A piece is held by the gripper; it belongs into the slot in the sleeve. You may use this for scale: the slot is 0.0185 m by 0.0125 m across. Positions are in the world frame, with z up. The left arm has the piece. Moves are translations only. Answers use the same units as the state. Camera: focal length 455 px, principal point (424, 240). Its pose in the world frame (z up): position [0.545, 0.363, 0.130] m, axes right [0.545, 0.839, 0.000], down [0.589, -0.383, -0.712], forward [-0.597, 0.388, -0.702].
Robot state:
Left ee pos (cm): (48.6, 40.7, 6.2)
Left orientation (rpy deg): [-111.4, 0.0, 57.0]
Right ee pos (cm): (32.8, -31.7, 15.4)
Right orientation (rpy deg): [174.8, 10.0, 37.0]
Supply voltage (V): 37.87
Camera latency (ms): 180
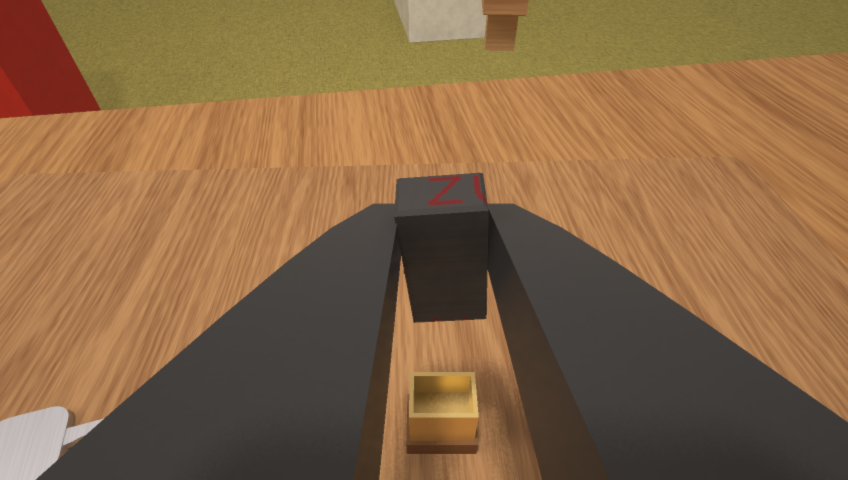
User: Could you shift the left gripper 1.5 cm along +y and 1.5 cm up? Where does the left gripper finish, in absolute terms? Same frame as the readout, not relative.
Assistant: (48.6, 42.2, 7.7)
